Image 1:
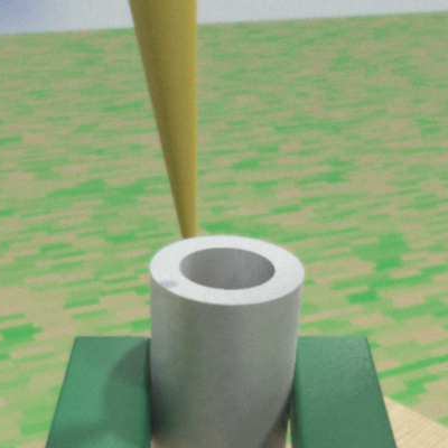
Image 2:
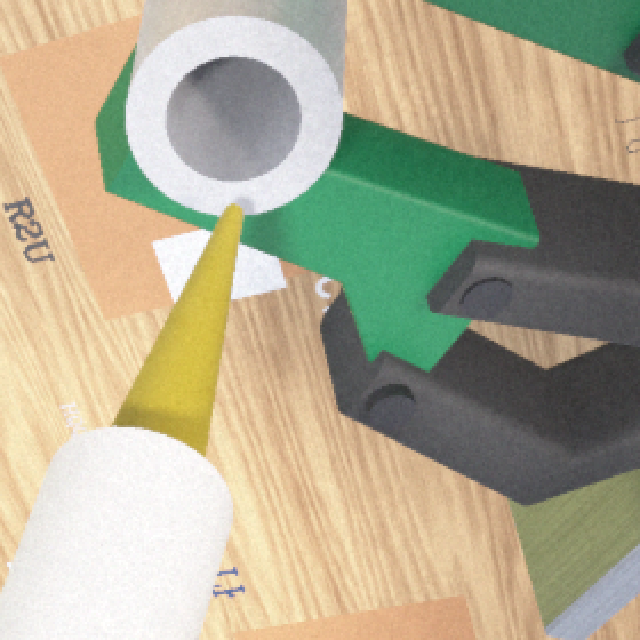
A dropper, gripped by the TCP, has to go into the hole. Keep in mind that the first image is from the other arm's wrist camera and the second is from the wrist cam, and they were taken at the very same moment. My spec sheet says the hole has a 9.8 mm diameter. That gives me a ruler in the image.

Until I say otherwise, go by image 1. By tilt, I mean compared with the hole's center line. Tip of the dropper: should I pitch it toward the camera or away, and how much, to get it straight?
Away, 5.6°

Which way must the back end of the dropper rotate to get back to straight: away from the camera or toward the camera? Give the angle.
Toward the camera, 5.6°

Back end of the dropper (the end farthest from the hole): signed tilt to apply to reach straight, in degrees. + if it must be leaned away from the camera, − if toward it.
-5.6°

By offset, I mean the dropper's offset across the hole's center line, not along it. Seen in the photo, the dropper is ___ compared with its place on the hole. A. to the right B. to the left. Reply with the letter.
B

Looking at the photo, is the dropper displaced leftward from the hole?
Yes

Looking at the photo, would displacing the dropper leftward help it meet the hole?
No

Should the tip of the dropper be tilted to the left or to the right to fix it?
The tip should be tilted to the left.

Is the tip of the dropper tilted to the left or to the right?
The tip is tilted to the right.

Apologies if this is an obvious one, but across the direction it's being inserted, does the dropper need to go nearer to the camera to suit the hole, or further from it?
further

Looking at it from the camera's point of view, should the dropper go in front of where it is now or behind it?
behind

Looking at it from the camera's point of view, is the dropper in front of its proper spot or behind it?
front
